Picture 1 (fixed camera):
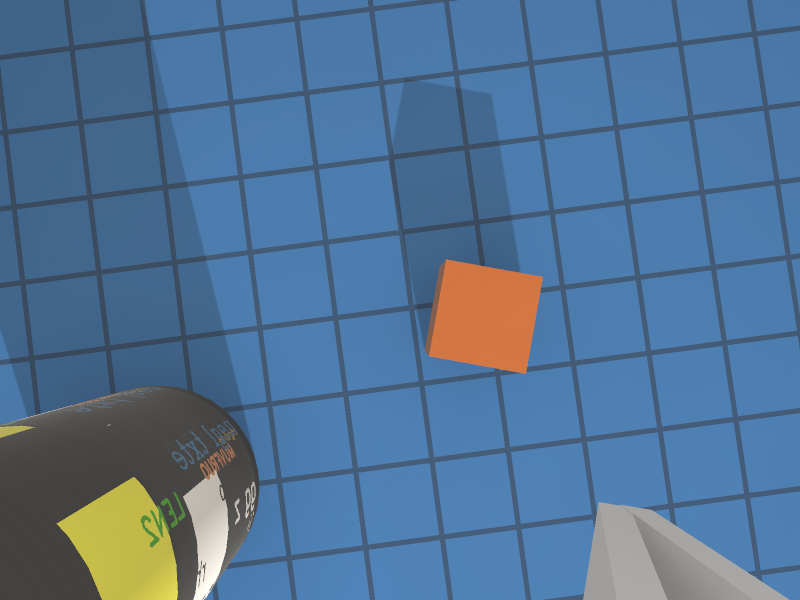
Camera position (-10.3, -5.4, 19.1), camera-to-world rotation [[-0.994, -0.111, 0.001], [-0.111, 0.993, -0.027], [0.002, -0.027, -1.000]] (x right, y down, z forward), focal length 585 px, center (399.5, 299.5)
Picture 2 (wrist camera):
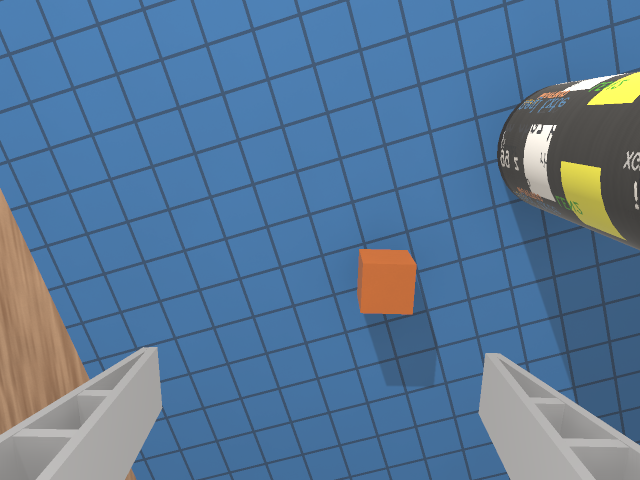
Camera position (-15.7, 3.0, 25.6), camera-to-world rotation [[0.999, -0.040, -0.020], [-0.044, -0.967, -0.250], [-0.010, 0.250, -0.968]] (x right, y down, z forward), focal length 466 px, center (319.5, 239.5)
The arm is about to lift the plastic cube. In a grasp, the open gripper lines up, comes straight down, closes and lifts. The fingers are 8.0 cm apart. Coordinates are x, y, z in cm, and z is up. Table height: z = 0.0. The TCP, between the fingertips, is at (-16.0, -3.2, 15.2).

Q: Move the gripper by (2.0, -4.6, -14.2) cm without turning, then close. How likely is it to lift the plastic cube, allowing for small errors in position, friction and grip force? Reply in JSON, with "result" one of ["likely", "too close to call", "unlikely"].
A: {"result": "unlikely"}

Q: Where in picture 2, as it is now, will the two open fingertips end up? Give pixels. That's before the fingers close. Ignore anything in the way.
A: (291, 314) and (432, 316)
